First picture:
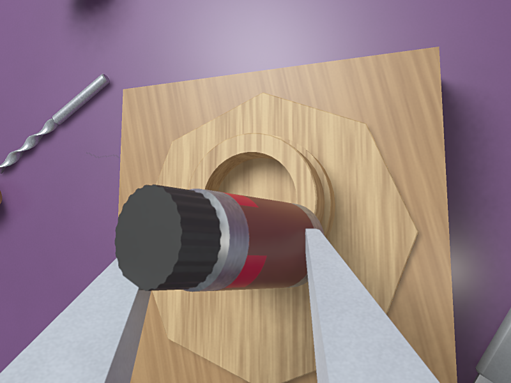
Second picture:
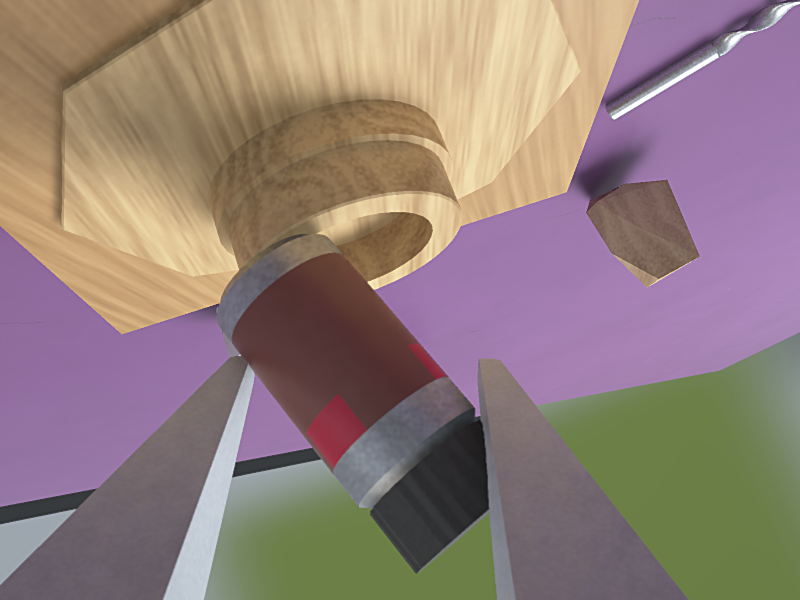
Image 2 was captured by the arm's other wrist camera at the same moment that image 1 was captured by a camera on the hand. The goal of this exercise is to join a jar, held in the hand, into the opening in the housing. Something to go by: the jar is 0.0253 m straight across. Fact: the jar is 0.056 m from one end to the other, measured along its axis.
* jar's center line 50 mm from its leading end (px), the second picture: [448, 494]
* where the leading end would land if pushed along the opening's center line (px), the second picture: [262, 251]
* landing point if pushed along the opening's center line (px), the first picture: [298, 245]
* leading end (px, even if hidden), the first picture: [293, 245]
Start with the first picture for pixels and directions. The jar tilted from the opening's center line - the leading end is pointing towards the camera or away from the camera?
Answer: towards
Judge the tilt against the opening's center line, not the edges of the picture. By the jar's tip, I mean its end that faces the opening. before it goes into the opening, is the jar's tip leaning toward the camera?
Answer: yes
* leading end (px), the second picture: [269, 275]
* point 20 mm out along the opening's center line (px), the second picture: [386, 345]
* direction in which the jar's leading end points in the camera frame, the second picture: [-0.63, -0.73, 0.27]
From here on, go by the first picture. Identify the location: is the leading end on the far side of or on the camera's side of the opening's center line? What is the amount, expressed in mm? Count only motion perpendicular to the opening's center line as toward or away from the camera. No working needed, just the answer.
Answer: camera's side, 20.4 mm
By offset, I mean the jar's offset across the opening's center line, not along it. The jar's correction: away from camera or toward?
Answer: Away from the camera.
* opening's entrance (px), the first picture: [248, 201]
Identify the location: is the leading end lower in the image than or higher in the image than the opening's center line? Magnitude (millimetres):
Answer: lower, 9.8 mm
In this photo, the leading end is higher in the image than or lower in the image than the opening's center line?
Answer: lower
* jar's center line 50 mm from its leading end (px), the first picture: [167, 238]
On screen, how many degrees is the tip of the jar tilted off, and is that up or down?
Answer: 6°, up
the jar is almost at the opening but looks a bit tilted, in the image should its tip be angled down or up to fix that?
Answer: its tip should be angled down.
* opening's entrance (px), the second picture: [355, 255]
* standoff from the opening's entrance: 5.1 mm
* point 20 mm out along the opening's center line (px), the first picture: [224, 192]
